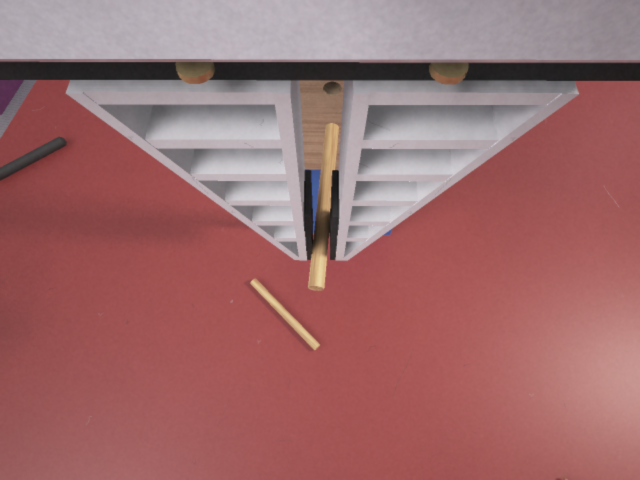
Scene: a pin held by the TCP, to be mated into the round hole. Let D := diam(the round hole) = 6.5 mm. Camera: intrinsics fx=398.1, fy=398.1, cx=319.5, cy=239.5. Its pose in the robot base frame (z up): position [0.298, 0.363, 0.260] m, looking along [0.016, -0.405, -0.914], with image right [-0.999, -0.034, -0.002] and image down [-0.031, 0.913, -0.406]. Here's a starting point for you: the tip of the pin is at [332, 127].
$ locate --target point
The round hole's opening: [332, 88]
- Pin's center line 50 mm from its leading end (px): [319, 252]
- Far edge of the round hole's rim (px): [332, 95]
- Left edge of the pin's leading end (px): [325, 127]
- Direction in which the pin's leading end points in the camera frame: [0.09, -0.91, 0.40]
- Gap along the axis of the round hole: 8.2 mm
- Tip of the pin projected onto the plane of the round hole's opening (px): [332, 110]
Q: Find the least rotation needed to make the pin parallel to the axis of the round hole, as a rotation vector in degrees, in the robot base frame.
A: [0, 0, 3]
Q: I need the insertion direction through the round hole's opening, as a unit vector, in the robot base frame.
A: [0.00, -1.00, 0.00]
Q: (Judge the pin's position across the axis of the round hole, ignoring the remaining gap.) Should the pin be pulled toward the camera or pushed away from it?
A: pulled
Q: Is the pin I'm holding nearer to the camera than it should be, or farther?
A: It's farther than it should be.
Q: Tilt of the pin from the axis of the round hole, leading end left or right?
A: Right
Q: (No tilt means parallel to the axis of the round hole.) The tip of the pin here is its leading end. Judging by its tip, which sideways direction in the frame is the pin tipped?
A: Right
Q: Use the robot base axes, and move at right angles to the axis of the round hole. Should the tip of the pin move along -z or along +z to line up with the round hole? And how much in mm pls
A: +z, 10.9 mm
